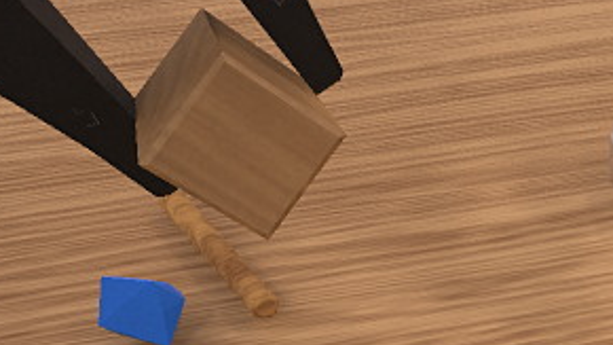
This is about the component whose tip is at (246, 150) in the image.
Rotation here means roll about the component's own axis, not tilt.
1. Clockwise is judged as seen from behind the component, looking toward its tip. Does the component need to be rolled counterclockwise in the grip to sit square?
yes
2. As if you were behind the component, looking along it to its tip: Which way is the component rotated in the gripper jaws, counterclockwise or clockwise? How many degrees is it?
clockwise, 18 deg
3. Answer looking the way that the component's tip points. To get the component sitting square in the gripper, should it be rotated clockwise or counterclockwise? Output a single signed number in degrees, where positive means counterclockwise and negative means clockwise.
18
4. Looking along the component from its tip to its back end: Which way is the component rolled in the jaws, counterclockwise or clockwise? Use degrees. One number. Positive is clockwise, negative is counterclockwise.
-18
